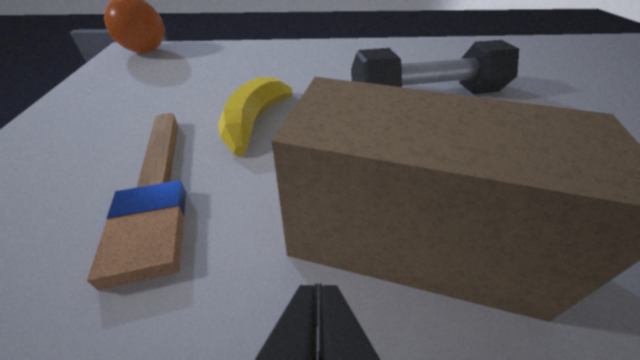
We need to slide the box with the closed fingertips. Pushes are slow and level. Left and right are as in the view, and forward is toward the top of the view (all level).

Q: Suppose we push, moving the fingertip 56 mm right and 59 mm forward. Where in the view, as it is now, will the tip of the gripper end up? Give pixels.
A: (429, 179)

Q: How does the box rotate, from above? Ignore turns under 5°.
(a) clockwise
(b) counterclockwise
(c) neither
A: c

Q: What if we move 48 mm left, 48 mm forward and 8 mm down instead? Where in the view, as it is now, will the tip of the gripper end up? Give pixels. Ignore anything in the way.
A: (221, 205)

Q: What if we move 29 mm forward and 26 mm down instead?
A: (318, 258)

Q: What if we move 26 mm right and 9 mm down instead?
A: (386, 303)

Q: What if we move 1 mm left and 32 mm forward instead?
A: (317, 221)
